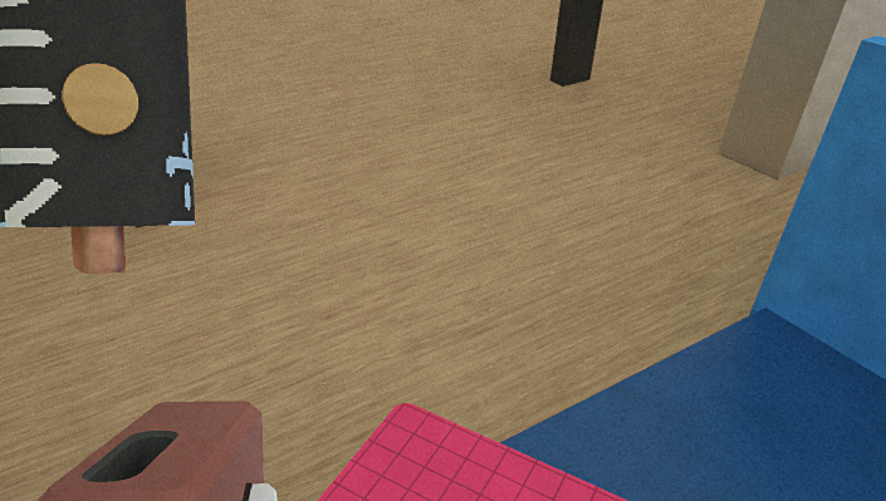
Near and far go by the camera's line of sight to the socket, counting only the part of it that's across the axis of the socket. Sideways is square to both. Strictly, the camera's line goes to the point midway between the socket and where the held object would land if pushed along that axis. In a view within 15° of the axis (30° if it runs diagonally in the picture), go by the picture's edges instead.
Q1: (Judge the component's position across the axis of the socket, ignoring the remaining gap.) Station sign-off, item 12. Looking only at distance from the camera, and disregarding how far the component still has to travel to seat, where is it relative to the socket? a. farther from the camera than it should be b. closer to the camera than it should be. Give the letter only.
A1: a
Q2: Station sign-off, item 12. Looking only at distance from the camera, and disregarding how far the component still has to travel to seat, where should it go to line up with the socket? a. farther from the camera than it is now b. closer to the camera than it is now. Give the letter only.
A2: b
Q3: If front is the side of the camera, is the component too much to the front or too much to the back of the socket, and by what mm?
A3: Too much to the back, 4 mm.
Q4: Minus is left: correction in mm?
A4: 3 mm
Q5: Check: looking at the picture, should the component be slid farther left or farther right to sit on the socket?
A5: Farther right
